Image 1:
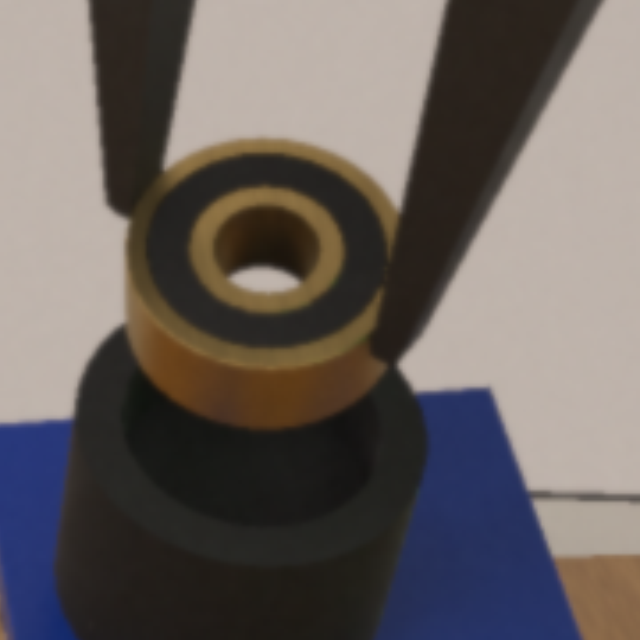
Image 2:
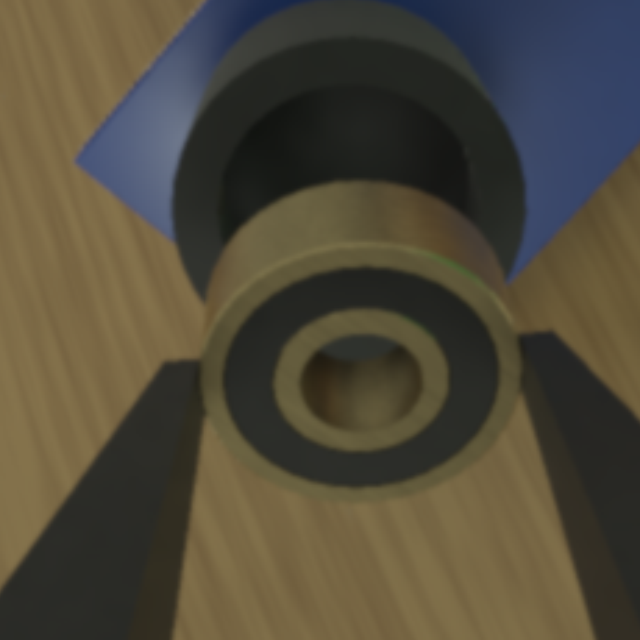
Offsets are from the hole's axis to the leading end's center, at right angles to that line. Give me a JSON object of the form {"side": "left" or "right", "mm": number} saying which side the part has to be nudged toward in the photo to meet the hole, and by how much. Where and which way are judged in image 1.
{"side": "right", "mm": 2}
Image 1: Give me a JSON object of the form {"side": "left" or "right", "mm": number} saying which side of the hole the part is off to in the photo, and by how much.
{"side": "left", "mm": 2}
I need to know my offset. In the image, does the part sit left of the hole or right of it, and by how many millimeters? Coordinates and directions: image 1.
Left of it, 2 mm
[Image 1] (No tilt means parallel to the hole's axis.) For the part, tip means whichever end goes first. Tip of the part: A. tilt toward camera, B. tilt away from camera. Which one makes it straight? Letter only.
A
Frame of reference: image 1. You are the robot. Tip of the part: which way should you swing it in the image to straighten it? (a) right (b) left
b
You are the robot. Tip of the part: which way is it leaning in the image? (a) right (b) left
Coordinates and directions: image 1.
a
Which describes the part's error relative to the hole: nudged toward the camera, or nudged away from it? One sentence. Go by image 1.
It's nudged toward the camera.
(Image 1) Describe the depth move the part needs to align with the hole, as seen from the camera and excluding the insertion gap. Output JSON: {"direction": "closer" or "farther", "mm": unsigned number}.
{"direction": "farther", "mm": 4}
